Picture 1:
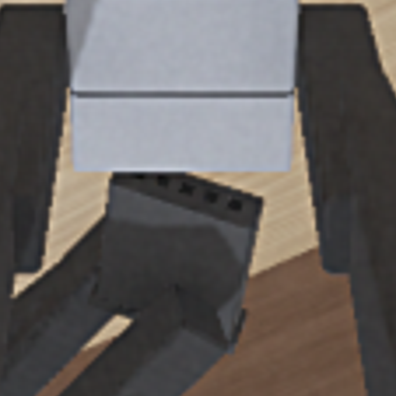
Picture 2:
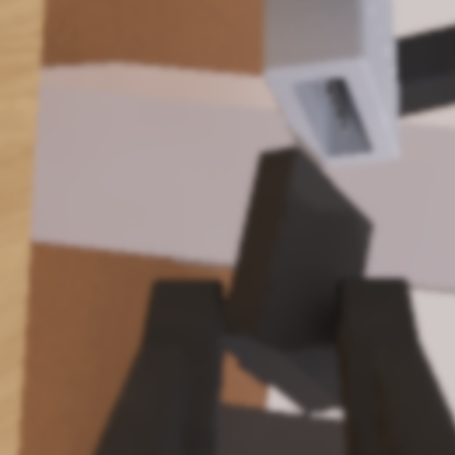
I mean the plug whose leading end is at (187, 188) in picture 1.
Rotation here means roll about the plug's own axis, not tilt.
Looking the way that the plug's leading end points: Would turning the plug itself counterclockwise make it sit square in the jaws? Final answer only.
no
